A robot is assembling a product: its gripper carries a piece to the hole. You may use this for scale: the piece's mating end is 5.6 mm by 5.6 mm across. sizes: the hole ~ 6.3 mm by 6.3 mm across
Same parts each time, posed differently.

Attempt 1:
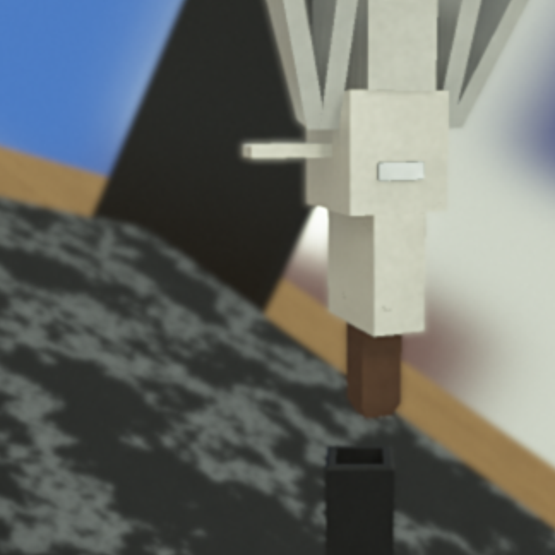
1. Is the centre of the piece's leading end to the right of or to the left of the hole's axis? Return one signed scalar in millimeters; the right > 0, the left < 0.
+1.9

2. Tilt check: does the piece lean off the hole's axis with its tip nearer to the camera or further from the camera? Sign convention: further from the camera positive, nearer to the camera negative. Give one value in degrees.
0

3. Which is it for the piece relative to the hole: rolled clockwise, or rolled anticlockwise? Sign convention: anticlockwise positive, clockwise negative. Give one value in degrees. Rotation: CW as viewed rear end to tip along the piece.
+22
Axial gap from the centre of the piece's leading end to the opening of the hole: 5.9 mm

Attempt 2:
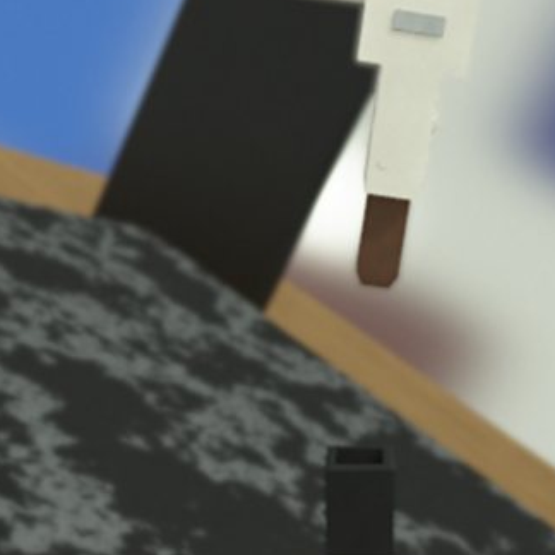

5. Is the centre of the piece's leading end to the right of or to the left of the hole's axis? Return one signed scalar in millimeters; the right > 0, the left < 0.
+1.9

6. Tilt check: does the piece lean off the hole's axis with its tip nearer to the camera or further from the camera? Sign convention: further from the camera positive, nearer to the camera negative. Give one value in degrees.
+4

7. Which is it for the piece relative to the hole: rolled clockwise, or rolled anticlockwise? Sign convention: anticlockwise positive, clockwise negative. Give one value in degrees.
0
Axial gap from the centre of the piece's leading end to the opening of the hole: 22.8 mm

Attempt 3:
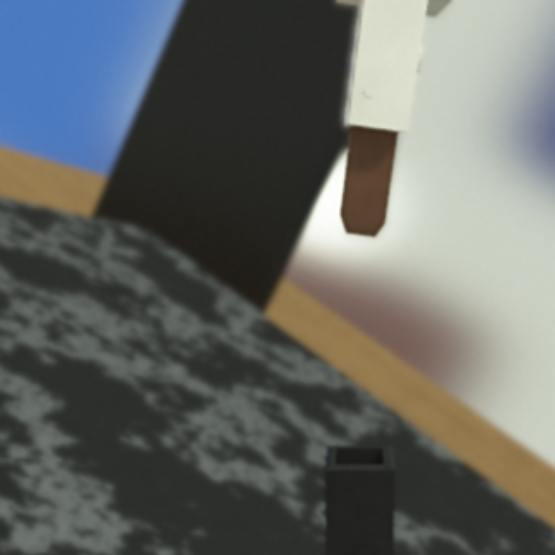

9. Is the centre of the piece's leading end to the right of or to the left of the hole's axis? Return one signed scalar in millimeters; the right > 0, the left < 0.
0.0

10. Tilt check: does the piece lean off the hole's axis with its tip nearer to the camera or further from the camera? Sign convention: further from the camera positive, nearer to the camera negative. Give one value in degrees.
-2

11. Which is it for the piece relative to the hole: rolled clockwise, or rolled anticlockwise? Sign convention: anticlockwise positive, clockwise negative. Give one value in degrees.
+3
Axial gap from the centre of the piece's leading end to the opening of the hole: 29.9 mm

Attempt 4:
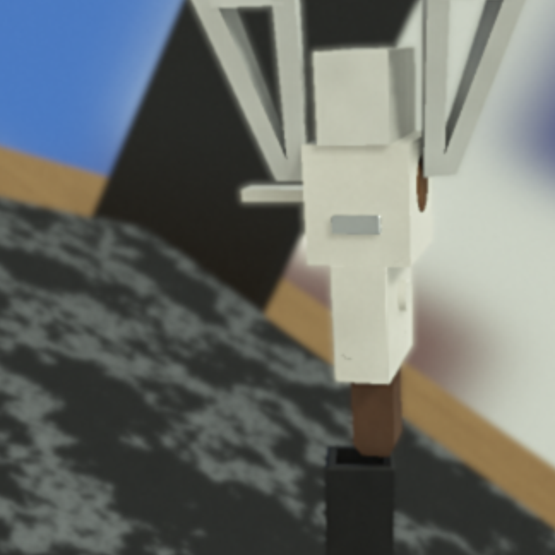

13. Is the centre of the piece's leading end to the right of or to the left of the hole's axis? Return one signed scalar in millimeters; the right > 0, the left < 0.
+2.5

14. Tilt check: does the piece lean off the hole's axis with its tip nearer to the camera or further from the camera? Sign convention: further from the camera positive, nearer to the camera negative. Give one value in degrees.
+4

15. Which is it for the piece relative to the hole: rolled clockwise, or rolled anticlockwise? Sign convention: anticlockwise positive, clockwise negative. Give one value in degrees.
-14
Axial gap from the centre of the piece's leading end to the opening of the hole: 0.8 mm

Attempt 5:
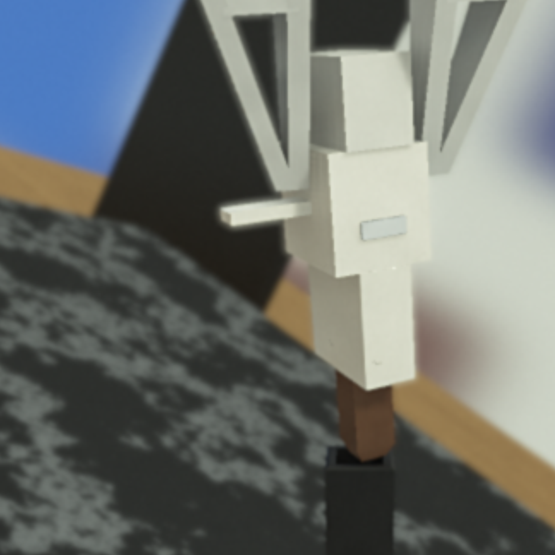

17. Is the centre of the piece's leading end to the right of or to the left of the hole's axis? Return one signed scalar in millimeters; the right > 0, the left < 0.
+1.1

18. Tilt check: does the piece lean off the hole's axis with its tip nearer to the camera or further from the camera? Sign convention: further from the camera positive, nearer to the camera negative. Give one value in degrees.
+6

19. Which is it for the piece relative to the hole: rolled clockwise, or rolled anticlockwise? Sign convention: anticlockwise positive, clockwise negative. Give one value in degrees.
+26
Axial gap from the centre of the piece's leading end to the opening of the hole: 0.4 mm

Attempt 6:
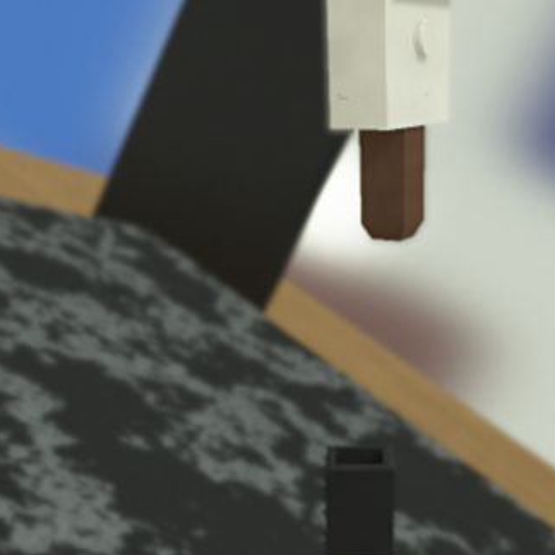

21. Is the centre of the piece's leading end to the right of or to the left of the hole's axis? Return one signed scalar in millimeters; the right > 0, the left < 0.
+4.0

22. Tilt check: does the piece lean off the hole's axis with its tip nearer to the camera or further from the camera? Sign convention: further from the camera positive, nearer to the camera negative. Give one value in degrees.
+3

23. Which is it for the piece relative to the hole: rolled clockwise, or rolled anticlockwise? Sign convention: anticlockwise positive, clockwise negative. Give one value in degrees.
-28
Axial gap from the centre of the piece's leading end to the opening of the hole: 30.3 mm

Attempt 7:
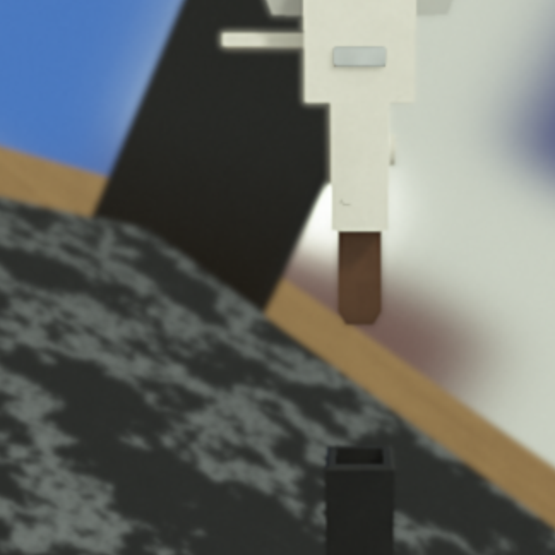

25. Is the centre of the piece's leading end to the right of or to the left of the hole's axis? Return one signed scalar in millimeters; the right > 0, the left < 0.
0.0

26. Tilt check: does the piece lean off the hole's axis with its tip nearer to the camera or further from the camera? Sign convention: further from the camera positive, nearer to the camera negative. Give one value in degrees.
0

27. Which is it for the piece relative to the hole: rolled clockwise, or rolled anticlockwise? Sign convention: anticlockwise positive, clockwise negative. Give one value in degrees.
0
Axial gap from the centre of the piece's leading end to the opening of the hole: 18.3 mm
